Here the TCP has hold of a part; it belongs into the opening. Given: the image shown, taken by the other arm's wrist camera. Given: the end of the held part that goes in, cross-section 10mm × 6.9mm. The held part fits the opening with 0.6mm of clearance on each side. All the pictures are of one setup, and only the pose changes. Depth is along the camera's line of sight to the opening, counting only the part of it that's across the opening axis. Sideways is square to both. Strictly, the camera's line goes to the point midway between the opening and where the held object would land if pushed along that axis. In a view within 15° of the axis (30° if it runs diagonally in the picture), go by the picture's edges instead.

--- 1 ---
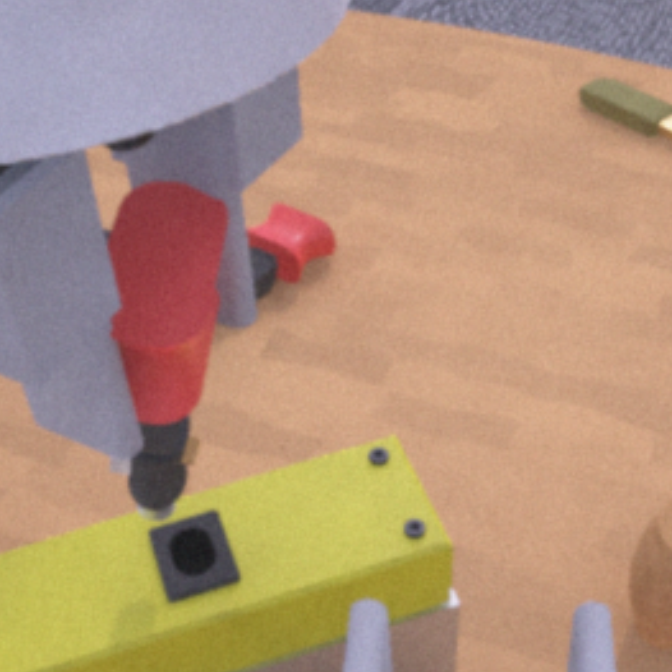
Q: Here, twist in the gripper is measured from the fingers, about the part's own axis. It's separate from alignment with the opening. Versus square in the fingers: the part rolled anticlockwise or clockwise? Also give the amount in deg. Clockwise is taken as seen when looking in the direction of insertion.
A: 26° anticlockwise
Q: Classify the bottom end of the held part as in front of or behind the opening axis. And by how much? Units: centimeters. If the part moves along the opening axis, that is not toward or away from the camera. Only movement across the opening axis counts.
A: 0.43 cm behind
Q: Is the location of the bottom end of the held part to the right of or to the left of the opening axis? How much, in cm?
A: 0.34 cm left
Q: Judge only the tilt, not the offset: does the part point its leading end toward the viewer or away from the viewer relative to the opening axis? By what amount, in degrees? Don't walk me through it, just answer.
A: 15° away
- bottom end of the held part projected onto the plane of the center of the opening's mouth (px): (169, 538)

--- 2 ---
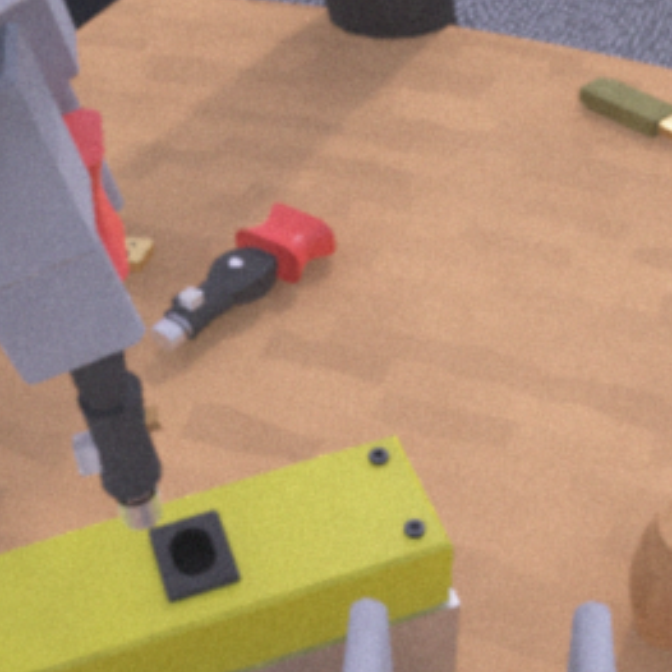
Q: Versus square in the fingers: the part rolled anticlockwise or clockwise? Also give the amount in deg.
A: 0°
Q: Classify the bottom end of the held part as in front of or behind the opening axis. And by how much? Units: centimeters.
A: 0.43 cm in front
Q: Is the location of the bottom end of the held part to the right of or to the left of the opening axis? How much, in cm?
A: 0.65 cm left
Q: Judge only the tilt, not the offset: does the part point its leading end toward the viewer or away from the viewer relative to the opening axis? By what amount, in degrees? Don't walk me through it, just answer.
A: 10° toward
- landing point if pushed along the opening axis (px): (163, 580)

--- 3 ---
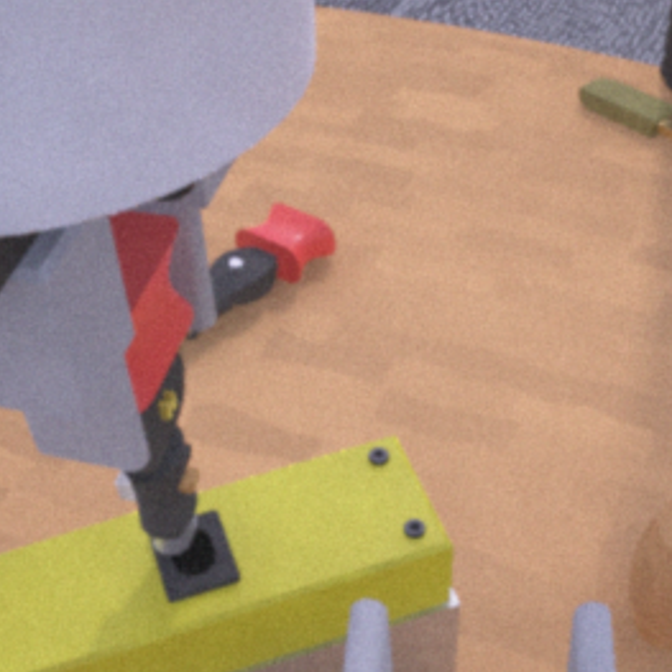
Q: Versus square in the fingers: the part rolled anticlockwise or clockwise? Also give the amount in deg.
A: 0°
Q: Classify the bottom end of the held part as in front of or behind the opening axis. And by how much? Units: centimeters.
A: 0.36 cm behind
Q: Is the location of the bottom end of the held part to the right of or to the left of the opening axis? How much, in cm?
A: 0.21 cm left
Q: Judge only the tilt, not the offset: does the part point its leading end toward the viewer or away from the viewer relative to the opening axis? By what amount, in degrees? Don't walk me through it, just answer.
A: 4° away
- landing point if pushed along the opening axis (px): (177, 539)

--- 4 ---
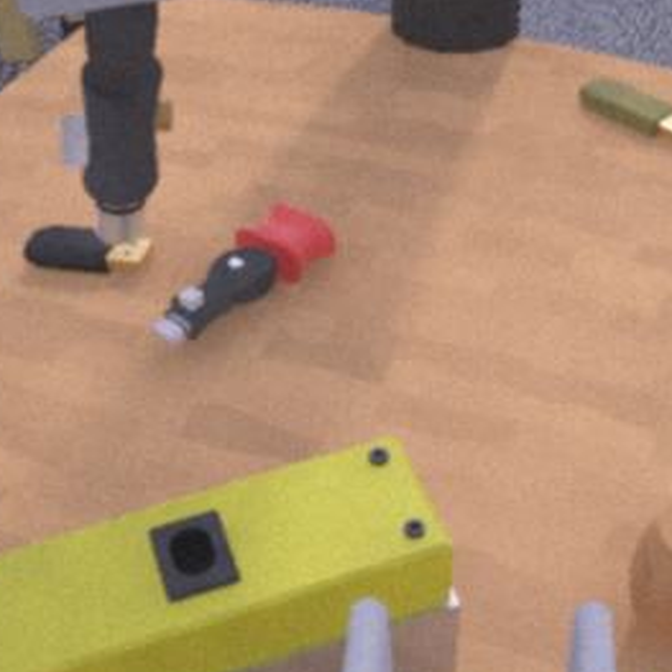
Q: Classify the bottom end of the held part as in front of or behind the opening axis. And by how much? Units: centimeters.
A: 0.28 cm behind
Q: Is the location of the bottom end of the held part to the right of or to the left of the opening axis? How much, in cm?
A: 0.13 cm right
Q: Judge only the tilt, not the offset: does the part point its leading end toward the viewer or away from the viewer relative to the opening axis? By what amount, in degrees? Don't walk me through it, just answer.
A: 6° away
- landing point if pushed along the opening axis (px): (196, 538)

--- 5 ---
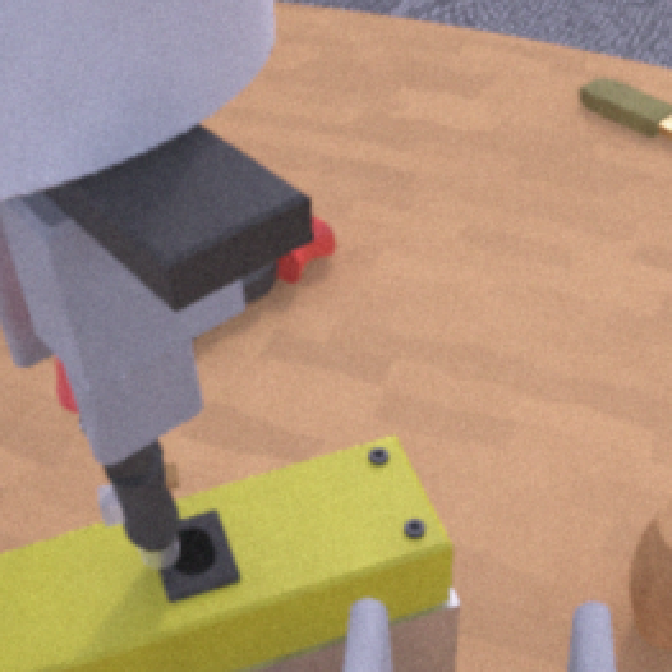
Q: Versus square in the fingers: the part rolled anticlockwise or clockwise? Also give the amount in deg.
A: 25° clockwise
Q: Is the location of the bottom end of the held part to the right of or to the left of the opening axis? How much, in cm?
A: 0.55 cm left
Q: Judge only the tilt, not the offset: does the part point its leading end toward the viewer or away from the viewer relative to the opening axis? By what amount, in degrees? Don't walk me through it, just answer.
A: 1° toward
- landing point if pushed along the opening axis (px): (163, 558)

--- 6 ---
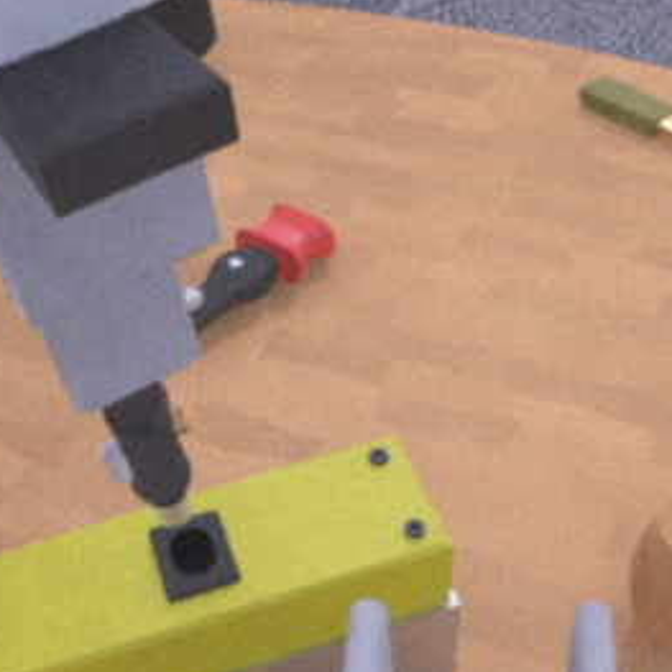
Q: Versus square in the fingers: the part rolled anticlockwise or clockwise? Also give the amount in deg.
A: 11° clockwise
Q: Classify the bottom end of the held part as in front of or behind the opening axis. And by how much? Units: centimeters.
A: 0.44 cm in front
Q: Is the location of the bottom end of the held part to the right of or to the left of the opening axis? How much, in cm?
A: 0.13 cm left
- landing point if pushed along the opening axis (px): (190, 571)

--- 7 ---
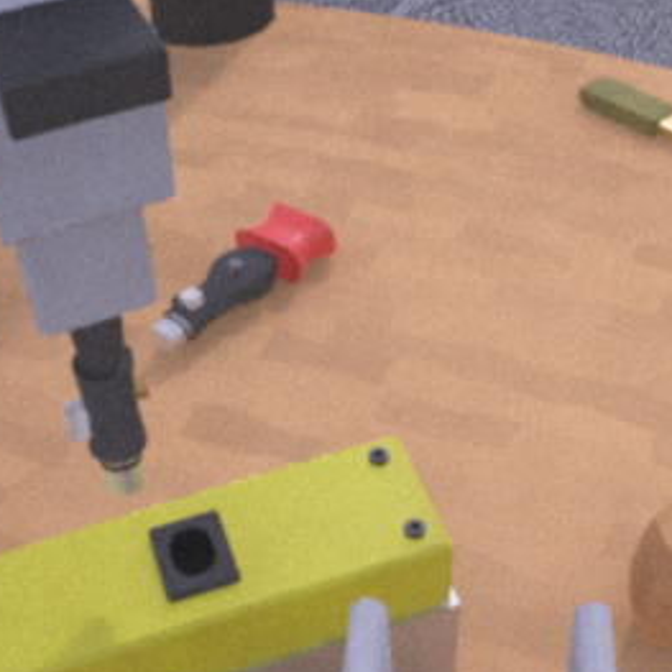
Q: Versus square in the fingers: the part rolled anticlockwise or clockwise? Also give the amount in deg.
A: 7° clockwise
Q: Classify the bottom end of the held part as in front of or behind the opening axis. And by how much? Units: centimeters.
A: 0.61 cm behind
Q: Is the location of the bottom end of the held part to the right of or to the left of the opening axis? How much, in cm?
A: 0.78 cm left
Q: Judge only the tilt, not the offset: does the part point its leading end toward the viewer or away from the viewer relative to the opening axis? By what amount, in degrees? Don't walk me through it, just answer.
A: 12° toward
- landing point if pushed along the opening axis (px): (144, 538)

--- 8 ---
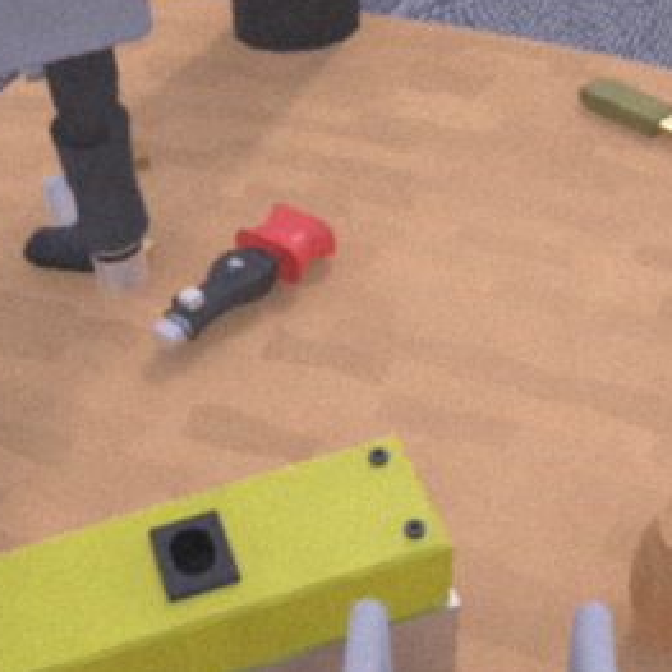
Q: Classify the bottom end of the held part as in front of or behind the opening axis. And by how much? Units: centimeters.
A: 0.00 cm
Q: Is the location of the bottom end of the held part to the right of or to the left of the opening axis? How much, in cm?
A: 0.00 cm
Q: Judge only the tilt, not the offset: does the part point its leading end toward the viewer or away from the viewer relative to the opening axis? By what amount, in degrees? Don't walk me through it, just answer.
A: 0°
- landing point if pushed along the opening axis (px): (192, 551)
